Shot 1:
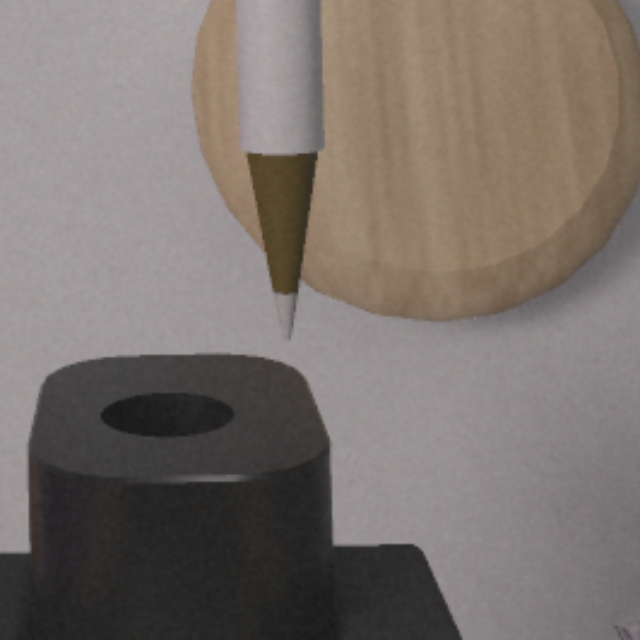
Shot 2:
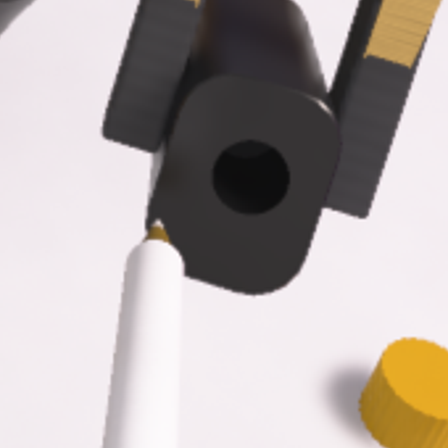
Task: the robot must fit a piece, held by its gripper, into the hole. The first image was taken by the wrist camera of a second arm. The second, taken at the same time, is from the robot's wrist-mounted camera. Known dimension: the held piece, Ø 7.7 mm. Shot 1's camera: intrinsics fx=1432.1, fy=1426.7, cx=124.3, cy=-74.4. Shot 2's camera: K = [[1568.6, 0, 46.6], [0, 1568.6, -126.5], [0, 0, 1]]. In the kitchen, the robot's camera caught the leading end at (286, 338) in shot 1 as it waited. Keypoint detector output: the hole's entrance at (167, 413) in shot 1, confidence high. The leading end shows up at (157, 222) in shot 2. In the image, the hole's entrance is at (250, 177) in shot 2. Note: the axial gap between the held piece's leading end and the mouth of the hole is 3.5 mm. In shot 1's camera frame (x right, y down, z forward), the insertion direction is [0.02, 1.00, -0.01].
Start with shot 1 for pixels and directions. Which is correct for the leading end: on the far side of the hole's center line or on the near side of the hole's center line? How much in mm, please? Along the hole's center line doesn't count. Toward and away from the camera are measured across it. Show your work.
Shot 1: leading end at (286, 338), hole at (167, 413)
Shot 2: leading end at (157, 222), hole at (250, 177)
Let g be the gap along the axis, d the offset away from shot 1's camera, and s the offset to the right in shot 1
s ≈ 10.6 mm
In shot 1 it looks 6.3 mm out along the axis: 0.95 g + 0.31 d - 0.01 s = 6.3
In shot 2 it looks 5.3 mm out along the axis: 0.32 g + 0.86 d - 0.41 s = 5.3
Solving: g = 3.5 mm, d = 9.9 mm
Final answer: Far side, 9.9 mm
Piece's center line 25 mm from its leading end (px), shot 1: (279, 64)
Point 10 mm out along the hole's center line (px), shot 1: (164, 295)
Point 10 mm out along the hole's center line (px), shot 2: (252, 200)
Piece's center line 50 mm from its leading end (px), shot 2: (145, 376)
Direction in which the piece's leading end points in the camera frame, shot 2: [0.10, -0.13, 0.99]
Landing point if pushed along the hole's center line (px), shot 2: (158, 213)
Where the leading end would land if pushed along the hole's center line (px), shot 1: (287, 377)
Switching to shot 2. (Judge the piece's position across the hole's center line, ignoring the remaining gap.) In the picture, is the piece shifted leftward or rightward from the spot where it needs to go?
It's shifted leftward.
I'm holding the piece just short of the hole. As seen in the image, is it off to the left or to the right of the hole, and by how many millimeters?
To the left, 13.4 mm
